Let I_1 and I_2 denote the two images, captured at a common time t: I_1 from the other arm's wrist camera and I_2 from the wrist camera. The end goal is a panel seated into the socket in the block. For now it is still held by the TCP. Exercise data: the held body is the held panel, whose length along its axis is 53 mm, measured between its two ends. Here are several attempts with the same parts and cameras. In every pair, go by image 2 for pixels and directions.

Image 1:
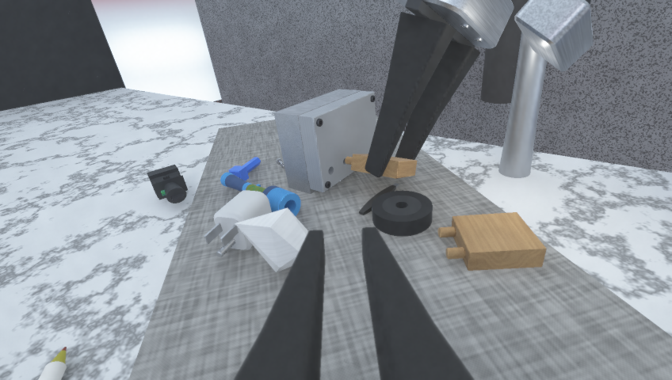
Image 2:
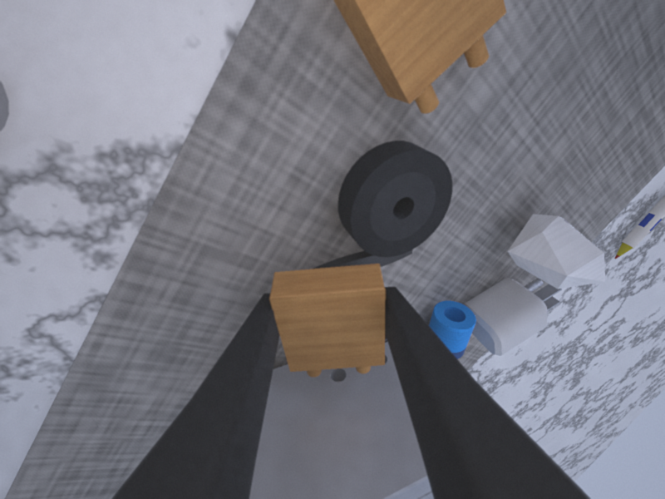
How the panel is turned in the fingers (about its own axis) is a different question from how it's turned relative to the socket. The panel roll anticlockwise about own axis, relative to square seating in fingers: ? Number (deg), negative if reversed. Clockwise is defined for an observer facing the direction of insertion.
-1
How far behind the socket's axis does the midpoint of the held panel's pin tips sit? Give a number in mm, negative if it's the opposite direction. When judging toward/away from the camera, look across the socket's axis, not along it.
-7
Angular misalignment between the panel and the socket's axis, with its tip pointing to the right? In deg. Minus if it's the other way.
2
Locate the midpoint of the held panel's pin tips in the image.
[338, 369]
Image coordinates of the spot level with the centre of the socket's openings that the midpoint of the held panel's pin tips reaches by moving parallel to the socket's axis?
[339, 380]
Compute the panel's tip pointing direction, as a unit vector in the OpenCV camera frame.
[0.09, 0.80, 0.59]

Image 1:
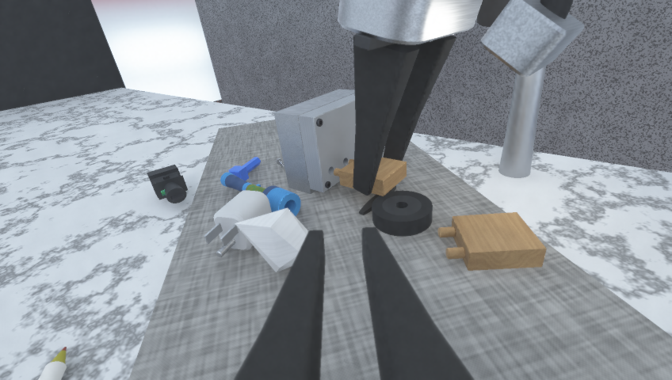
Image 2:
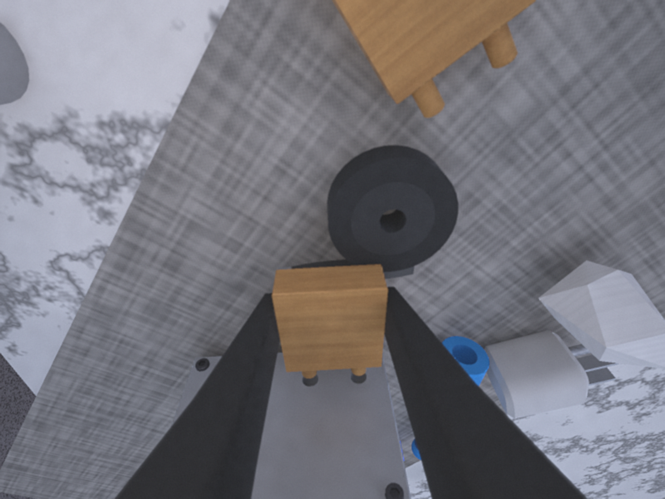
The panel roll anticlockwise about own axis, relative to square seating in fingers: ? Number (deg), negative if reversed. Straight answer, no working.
0
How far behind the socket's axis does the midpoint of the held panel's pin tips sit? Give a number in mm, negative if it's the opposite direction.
0
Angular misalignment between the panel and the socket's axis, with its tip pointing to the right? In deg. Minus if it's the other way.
0
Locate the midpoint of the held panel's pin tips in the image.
[334, 371]
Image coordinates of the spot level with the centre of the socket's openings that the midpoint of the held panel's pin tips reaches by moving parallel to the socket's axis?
[334, 377]
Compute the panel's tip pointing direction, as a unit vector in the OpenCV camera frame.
[0.03, 0.82, 0.58]
